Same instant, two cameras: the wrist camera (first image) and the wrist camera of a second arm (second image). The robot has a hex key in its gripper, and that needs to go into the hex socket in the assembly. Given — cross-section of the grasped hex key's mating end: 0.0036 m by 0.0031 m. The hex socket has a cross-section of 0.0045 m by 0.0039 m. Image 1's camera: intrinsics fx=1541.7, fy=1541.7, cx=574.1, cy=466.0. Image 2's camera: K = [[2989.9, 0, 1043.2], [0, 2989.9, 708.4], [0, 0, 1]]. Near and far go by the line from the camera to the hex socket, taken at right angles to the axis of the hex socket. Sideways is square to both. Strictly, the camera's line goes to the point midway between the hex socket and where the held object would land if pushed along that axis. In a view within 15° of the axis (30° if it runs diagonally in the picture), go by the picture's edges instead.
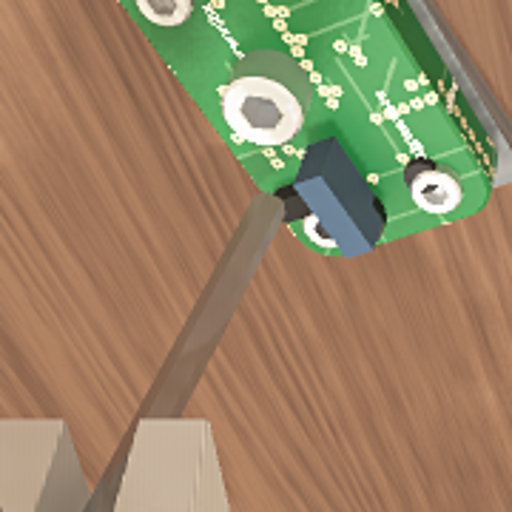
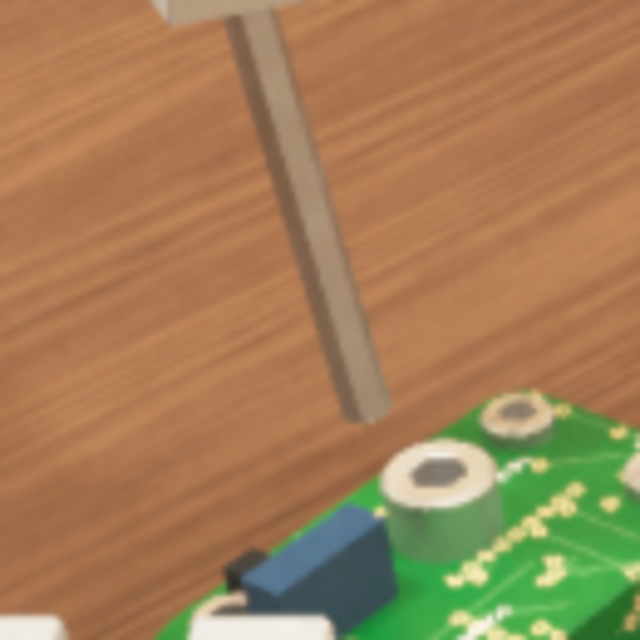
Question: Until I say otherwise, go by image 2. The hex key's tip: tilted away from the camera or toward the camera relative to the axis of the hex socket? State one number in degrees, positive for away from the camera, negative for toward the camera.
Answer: -6.3

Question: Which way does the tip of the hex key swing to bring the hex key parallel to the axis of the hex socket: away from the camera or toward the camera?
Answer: Away

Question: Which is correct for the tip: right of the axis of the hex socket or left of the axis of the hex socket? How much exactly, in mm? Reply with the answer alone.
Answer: Left, 4.2 mm

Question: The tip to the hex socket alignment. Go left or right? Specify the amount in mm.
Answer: Right, 4.2 mm

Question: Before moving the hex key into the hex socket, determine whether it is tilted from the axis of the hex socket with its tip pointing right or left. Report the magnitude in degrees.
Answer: Right, 6.0°

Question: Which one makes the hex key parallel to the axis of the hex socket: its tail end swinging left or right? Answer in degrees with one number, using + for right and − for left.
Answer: 6.0

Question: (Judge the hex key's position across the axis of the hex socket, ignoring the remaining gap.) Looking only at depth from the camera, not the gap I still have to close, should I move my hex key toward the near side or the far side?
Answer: Toward the far side.

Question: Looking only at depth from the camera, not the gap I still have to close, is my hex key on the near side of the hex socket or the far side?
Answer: It's on the near side.

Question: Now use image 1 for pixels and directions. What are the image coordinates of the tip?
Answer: (270, 203)

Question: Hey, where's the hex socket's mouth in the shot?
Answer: (260, 114)

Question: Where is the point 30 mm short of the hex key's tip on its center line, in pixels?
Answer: (152, 426)

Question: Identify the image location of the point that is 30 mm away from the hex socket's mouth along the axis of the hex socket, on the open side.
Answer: (180, 313)

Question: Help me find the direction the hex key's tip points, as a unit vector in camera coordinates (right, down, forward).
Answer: [0.24, -0.77, 0.59]

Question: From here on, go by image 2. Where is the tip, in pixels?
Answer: (368, 414)

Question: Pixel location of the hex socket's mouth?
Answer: (437, 470)

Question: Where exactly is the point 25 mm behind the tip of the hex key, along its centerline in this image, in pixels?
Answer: (269, 81)

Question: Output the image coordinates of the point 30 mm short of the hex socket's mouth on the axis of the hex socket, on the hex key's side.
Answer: (379, 98)

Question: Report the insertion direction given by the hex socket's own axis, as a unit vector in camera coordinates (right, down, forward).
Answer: [0.00, 0.78, 0.63]

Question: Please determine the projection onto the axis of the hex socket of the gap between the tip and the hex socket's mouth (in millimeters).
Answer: 7.9 mm

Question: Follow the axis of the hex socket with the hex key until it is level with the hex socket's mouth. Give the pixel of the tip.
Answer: (384, 506)

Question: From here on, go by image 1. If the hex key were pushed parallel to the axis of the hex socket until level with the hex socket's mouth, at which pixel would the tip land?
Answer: (288, 155)
